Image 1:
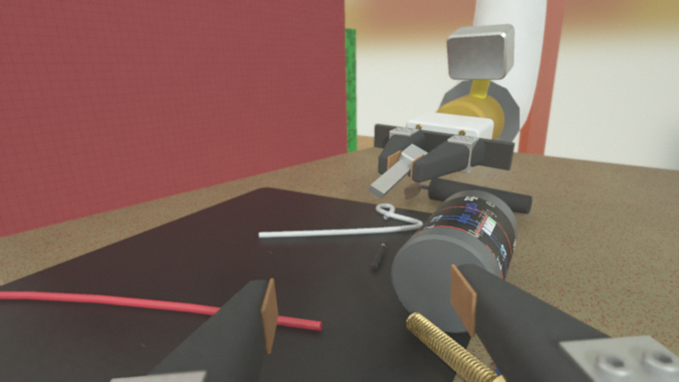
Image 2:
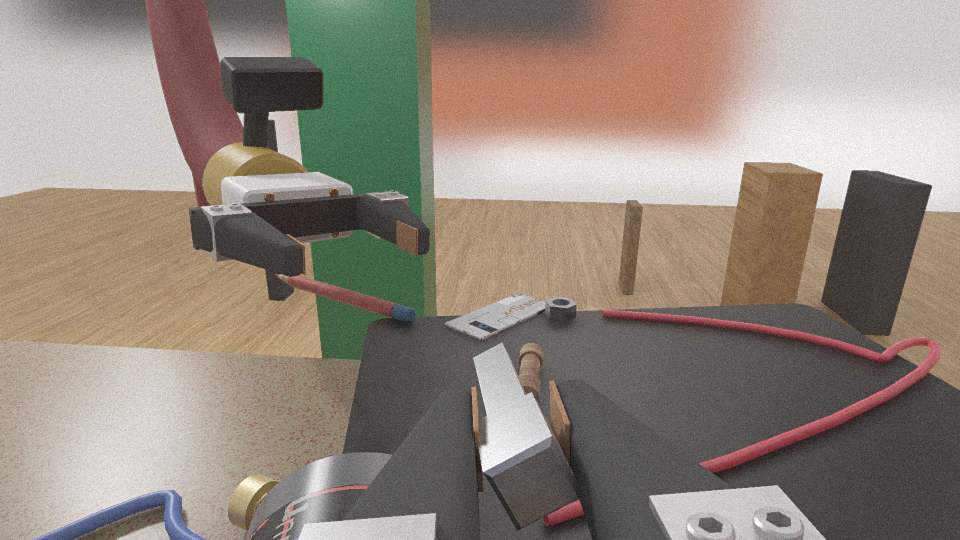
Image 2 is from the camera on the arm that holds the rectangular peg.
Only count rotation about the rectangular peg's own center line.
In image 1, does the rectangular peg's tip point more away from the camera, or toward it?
Toward

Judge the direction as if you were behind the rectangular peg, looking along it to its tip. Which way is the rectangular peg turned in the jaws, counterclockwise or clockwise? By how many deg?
Counterclockwise, 23.5 degrees

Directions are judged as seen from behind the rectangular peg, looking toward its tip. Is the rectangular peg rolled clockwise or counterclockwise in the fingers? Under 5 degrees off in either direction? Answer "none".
Counterclockwise

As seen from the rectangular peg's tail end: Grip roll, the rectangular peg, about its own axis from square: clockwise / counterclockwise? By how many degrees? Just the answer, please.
Counterclockwise, 23.5 degrees

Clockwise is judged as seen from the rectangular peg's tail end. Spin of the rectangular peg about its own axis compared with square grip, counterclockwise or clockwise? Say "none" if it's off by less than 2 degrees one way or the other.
Counterclockwise
